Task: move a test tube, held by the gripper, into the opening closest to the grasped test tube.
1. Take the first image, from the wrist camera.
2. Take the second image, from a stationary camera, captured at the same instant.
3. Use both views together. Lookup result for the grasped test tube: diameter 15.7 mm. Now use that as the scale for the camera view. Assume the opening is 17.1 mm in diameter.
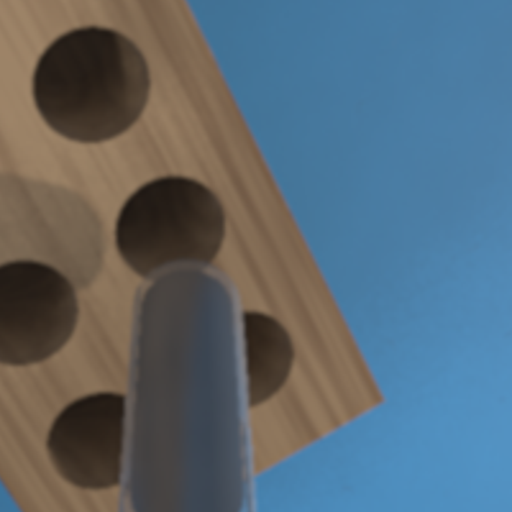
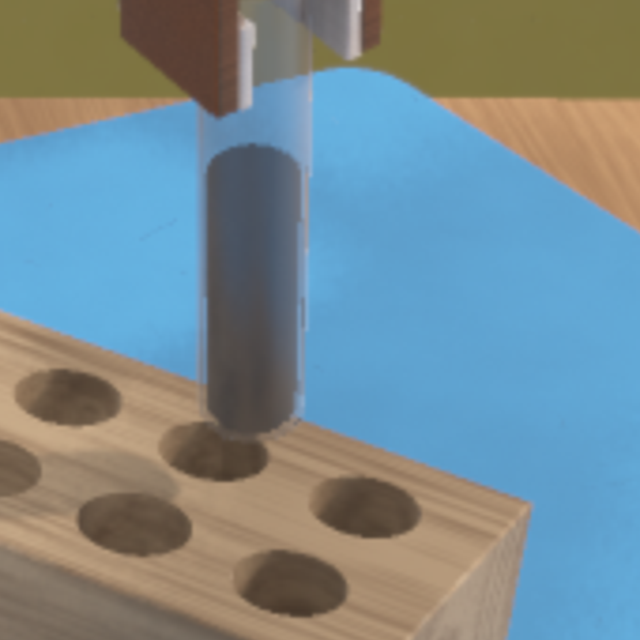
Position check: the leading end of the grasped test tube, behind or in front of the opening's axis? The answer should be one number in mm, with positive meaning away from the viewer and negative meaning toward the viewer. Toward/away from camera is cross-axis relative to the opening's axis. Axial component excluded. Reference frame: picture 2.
-5.8
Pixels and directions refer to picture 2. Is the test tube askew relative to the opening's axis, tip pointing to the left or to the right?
Right
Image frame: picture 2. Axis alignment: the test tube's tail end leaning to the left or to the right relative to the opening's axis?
Left
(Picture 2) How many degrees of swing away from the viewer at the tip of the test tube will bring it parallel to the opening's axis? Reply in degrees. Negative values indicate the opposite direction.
-13
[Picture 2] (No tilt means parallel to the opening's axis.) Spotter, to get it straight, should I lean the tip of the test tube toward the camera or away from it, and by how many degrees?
Toward the camera, 13°
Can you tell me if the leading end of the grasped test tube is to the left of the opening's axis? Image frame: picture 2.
No
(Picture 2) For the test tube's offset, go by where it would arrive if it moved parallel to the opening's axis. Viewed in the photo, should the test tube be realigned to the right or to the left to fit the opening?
Left
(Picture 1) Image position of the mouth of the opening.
(170, 230)
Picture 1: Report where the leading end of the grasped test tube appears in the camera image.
(186, 304)
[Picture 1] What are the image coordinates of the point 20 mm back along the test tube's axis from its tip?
(187, 377)
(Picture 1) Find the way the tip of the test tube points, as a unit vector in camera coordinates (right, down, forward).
[-0.03, -0.45, 0.89]
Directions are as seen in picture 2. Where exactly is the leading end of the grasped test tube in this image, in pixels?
(251, 410)
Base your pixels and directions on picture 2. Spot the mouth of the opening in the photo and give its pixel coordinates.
(213, 451)
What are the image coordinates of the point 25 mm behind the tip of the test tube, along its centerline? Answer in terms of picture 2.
(252, 284)
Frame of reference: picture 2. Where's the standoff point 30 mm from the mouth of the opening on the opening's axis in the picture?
(237, 278)
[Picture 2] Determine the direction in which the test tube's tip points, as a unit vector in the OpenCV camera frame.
[0.02, 0.72, 0.69]
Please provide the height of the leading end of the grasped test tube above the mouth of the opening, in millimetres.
11.4
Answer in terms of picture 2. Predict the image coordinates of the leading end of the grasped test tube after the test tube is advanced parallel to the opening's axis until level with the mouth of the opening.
(242, 475)
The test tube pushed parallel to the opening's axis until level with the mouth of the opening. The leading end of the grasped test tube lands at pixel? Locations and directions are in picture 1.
(169, 276)
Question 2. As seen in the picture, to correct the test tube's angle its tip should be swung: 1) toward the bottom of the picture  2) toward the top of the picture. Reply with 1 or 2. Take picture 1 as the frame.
1
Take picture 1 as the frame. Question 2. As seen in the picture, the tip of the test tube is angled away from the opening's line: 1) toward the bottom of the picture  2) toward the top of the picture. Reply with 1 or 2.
2
